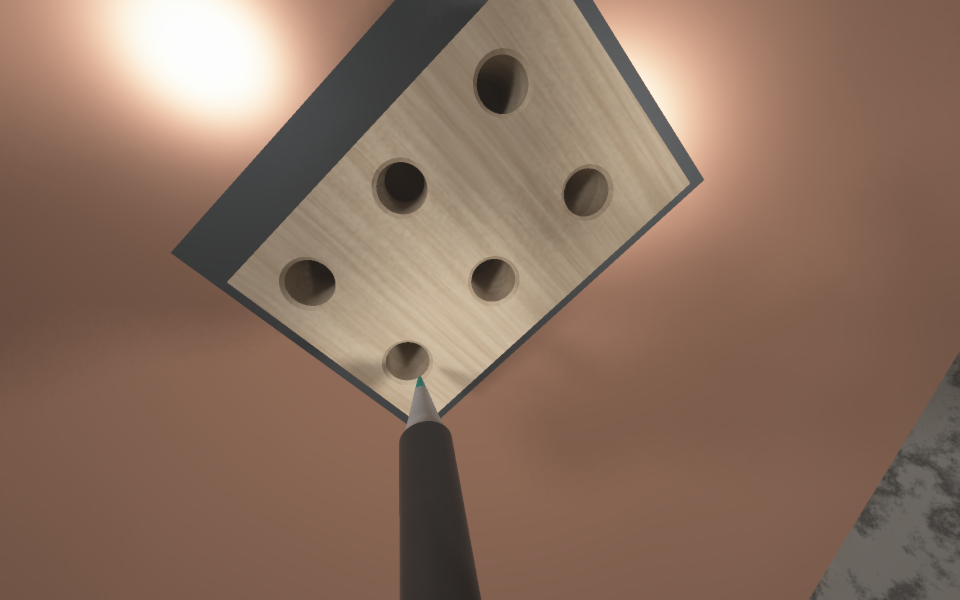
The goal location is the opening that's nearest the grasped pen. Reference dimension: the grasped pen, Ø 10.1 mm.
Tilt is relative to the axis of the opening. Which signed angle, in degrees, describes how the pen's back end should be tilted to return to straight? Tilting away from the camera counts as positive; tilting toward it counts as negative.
-2.8°
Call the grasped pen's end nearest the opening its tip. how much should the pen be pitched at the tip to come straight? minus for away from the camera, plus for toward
-2.8°
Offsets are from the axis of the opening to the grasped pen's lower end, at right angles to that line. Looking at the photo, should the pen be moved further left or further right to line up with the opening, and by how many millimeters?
Further left, 3 mm
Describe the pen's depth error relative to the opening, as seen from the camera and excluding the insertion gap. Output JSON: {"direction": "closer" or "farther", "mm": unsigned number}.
{"direction": "closer", "mm": 1}
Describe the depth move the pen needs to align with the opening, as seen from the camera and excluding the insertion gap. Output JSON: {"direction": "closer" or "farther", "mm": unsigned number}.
{"direction": "farther", "mm": 1}
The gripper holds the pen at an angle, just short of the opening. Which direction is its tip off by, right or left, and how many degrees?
Left, 2.1 degrees
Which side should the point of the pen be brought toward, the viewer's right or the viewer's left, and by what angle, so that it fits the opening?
The viewer's right, 2.1°
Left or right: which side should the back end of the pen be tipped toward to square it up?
Left
